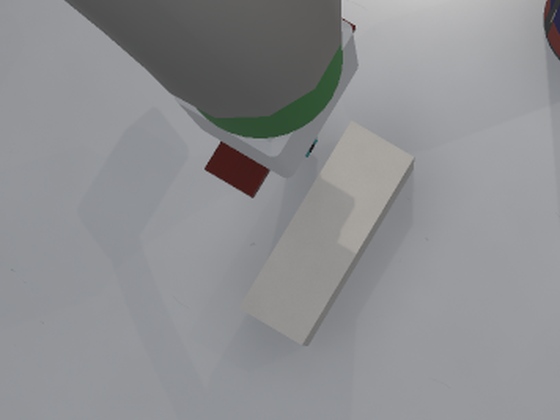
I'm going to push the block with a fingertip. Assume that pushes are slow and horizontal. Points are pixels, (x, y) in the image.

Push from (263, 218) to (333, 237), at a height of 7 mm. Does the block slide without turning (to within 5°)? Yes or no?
Yes
